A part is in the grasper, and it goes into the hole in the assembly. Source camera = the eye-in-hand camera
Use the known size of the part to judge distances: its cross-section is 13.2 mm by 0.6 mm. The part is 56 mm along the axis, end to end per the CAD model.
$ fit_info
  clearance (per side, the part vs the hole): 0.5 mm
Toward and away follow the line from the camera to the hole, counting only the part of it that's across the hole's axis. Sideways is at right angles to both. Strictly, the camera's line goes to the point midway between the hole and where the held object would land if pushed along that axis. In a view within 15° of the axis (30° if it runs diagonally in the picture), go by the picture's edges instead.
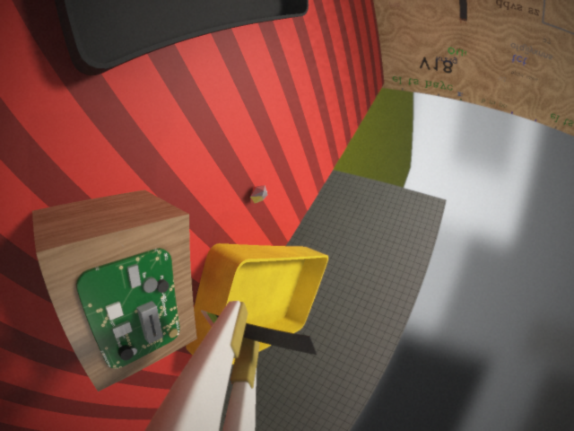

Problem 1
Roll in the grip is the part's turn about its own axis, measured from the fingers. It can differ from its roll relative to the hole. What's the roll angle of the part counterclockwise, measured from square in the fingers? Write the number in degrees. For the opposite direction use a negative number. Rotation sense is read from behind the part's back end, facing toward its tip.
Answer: 10
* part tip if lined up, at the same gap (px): (168, 343)
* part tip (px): (207, 319)
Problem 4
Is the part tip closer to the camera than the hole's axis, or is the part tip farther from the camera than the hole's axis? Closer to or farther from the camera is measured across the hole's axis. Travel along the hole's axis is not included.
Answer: farther
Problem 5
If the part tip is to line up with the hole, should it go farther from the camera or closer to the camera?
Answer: closer
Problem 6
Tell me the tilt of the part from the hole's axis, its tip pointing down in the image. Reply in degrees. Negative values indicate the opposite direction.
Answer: 15
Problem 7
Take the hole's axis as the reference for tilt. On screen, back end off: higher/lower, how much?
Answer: Higher, 15°
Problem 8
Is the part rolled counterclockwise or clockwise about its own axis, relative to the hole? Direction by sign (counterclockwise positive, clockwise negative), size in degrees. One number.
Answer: 17
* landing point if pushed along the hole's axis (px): (190, 305)
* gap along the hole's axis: 13.6 mm
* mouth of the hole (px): (153, 326)
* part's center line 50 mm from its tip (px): (299, 343)
